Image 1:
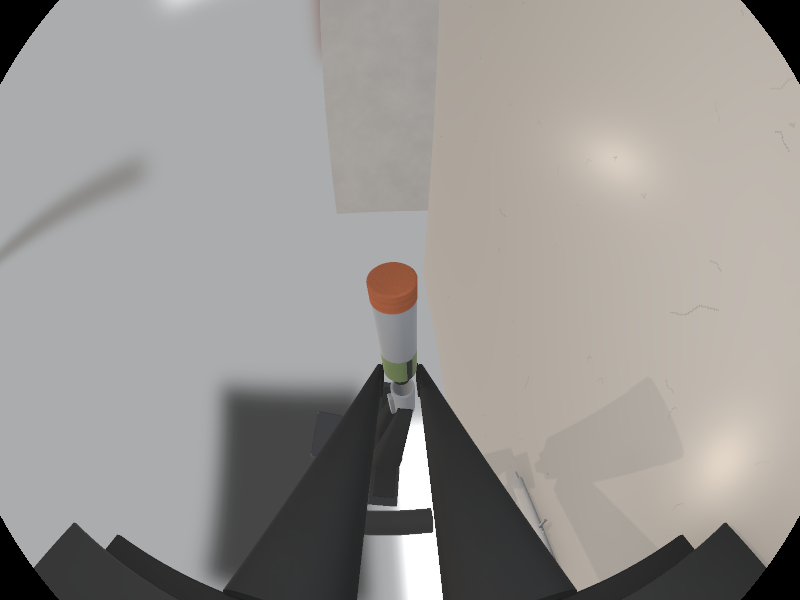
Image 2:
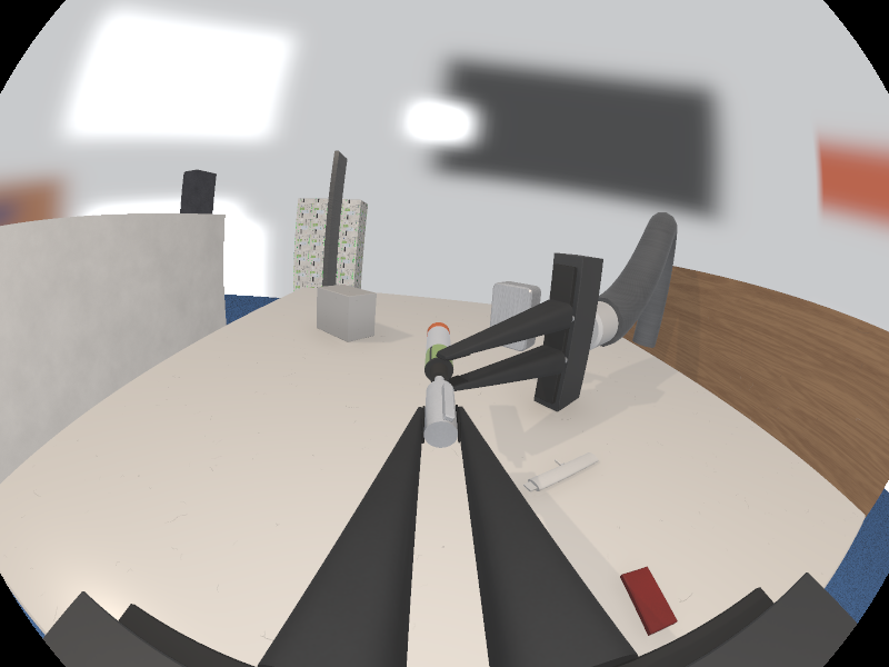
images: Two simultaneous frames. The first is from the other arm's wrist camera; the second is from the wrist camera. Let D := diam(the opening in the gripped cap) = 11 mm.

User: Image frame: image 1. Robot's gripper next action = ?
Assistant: It's lined up and straight, so push it straight on.
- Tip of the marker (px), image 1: (401, 382)
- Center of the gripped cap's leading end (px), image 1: (402, 386)
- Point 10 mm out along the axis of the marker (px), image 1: (402, 390)
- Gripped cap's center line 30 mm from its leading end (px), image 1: (404, 405)
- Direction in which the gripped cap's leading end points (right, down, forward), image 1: [-0.04, -0.67, -0.75]
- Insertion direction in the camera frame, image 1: [-0.05, -0.67, -0.74]
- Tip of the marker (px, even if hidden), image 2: (439, 386)
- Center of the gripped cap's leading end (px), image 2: (440, 391)
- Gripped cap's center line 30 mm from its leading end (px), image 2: (440, 430)
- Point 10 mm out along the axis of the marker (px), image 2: (439, 397)
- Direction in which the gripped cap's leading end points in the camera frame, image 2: [-0.02, -0.35, 0.94]
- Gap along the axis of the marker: 4.4 mm
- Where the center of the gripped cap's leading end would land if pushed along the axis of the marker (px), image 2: (439, 387)
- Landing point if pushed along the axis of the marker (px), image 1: (402, 383)
